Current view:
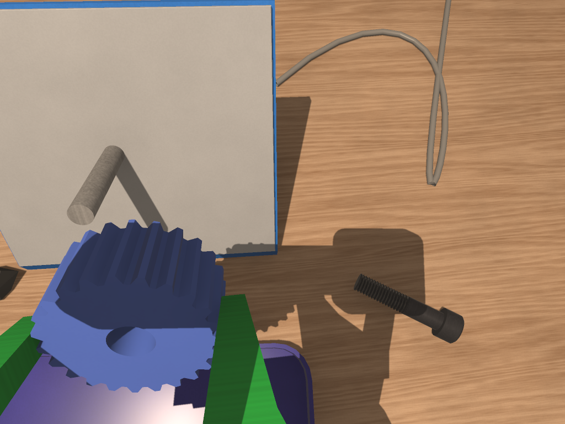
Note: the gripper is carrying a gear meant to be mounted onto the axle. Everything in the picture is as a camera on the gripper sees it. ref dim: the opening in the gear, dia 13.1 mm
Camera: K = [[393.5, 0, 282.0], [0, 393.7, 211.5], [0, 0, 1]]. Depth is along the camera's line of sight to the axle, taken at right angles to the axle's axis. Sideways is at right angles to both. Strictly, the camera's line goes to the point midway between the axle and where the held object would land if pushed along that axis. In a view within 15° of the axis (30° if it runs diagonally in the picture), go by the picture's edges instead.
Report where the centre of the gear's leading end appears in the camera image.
[146, 282]
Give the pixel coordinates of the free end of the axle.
[80, 215]
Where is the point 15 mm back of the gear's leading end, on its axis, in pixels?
[136, 319]
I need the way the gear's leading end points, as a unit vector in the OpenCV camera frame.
[-0.09, -0.58, 0.81]
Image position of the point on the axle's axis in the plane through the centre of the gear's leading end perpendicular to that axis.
[34, 297]
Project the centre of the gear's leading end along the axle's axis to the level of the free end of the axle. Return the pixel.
[167, 203]
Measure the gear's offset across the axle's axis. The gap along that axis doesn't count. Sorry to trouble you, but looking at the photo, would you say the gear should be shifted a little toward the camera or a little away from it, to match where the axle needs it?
away
